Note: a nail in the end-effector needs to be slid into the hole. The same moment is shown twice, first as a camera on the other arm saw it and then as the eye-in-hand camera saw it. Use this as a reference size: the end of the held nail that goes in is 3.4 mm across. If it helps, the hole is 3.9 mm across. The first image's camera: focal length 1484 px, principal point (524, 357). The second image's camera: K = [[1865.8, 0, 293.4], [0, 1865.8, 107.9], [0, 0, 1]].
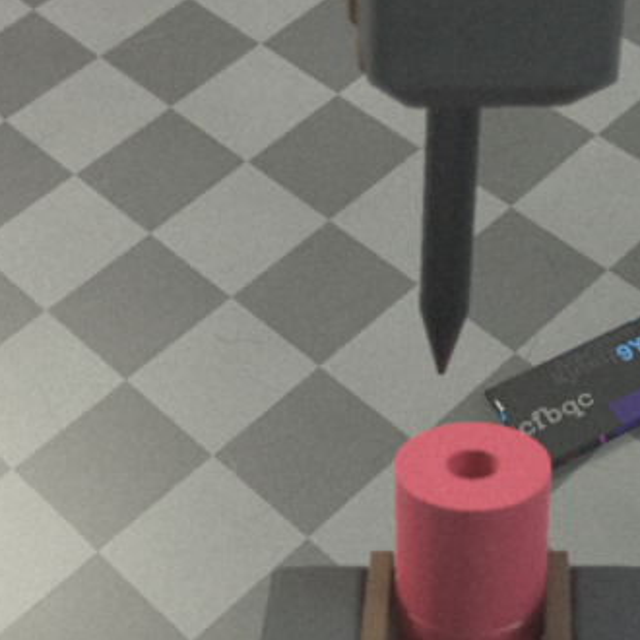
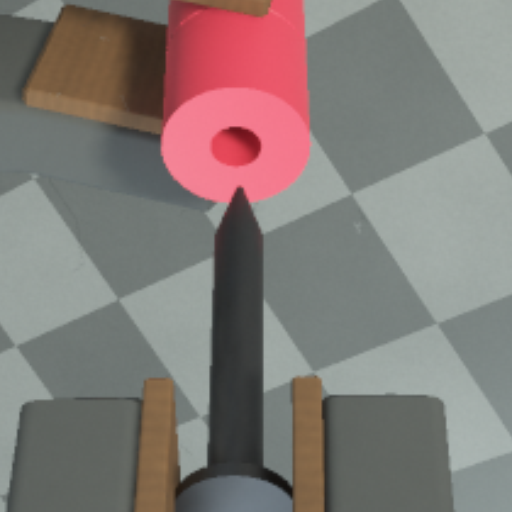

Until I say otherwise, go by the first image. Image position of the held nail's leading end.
(441, 373)
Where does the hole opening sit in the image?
(472, 464)
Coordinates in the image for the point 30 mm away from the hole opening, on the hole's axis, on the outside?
(478, 59)
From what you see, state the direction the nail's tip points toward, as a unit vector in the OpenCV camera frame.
[-0.07, 0.86, 0.50]
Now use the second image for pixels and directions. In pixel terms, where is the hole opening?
(235, 146)
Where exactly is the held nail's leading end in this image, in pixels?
(239, 188)
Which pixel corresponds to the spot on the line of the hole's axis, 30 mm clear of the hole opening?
(235, 447)
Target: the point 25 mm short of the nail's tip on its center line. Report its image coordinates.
(235, 463)
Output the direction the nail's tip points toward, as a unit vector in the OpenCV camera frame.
[-0.01, -0.64, 0.77]
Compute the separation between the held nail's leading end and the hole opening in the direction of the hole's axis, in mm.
7.5 mm
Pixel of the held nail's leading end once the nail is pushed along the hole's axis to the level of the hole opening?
(239, 123)
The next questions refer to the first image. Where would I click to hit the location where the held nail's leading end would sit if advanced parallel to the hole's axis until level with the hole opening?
(441, 463)
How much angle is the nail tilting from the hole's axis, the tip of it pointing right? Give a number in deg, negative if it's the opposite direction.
-2
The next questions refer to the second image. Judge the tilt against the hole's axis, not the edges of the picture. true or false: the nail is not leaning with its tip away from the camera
true
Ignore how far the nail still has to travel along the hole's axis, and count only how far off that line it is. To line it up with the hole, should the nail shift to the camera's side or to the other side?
the other side
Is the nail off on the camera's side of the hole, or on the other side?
the camera's side
